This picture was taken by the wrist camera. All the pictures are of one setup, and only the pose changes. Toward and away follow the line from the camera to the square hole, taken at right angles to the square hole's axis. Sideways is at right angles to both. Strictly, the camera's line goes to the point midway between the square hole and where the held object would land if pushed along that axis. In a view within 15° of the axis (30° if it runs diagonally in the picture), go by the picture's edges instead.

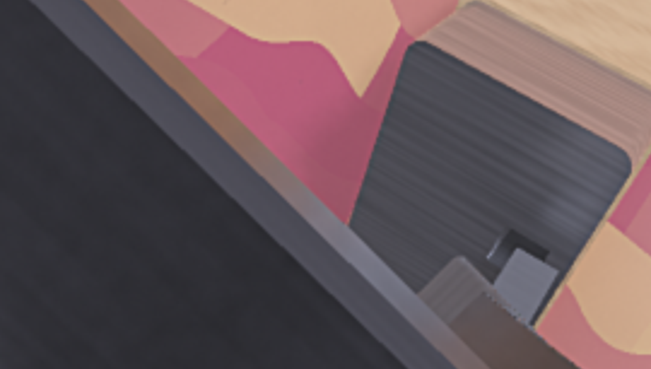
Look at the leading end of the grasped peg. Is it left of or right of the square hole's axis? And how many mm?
3.9 mm right
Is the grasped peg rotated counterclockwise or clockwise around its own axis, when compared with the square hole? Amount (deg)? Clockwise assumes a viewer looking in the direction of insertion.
1° clockwise
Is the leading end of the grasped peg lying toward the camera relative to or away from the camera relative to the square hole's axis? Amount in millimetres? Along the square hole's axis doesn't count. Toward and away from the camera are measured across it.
2.2 mm toward
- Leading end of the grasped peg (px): (529, 273)
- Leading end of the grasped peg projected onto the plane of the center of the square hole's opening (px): (538, 259)

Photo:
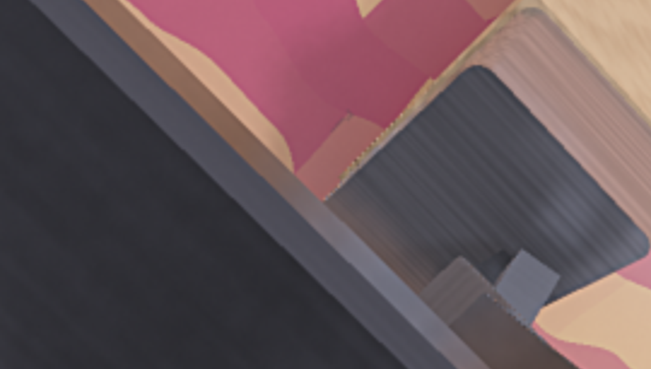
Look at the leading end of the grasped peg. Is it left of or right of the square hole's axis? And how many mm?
4.1 mm right
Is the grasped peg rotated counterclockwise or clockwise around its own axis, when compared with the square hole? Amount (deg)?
15° counterclockwise
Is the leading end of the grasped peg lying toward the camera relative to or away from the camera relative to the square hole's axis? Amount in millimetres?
8.0 mm toward
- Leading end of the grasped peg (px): (529, 275)
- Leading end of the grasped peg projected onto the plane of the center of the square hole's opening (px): (537, 263)

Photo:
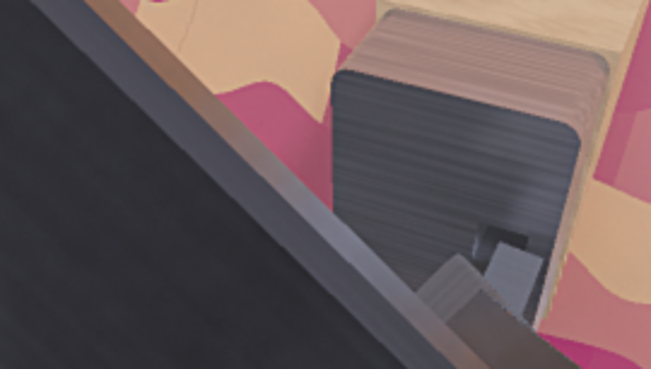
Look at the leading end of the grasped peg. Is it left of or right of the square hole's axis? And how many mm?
4.2 mm right
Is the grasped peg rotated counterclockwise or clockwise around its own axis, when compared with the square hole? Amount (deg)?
6° clockwise
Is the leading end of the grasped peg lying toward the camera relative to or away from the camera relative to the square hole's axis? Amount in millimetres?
0.1 mm away
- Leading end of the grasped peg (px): (515, 265)
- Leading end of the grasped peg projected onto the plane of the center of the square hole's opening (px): (519, 256)

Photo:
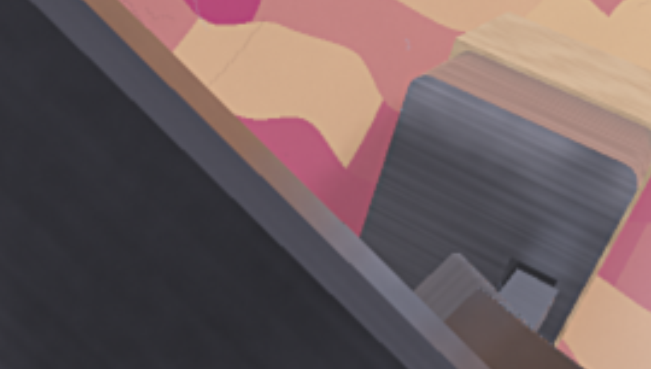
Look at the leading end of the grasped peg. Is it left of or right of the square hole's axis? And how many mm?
1.7 mm right
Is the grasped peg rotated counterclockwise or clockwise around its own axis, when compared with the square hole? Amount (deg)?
0°
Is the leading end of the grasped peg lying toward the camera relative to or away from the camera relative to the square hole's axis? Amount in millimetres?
0.4 mm away
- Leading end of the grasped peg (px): (529, 296)
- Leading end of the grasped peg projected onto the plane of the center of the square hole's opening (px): (531, 294)

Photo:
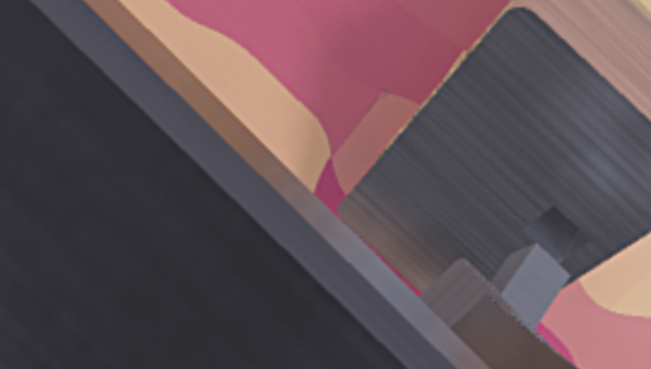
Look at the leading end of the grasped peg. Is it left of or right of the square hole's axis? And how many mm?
0.2 mm right
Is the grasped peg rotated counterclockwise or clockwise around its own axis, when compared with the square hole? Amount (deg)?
5° clockwise
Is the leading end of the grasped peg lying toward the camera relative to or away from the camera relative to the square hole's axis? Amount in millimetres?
2.0 mm toward
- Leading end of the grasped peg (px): (539, 264)
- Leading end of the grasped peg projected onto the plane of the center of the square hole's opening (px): (560, 229)

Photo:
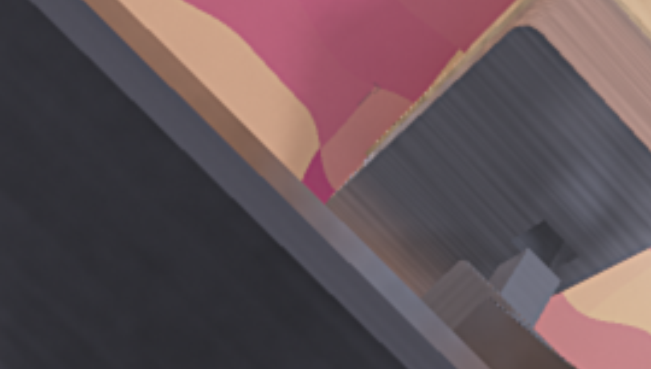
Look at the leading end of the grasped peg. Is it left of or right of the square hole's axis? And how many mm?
0.0 mm
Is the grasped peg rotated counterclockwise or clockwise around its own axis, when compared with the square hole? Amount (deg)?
0°
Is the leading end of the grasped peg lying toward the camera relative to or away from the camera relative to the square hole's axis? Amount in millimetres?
0.0 mm
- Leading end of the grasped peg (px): (529, 273)
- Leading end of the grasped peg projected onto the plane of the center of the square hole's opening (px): (544, 248)

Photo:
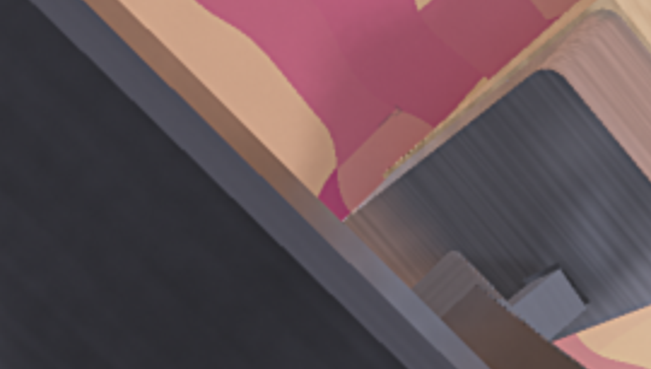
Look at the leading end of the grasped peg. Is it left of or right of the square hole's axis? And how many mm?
0.8 mm right
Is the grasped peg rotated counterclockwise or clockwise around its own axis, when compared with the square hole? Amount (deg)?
2° counterclockwise
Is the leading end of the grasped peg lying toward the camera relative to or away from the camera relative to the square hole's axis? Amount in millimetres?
2.2 mm toward
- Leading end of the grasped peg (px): (557, 295)
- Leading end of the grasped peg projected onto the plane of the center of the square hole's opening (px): (563, 286)

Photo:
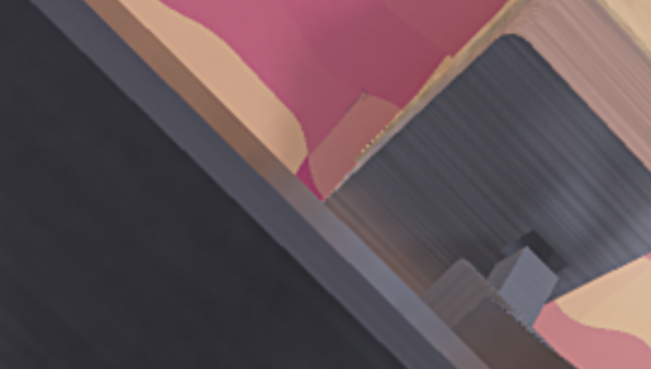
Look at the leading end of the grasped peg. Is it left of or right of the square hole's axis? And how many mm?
0.1 mm right
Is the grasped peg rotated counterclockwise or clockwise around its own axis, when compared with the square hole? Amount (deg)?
0°
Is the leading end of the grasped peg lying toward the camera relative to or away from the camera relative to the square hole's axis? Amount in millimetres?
0.2 mm toward
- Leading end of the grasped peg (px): (526, 271)
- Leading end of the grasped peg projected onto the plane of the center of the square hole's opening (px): (534, 257)
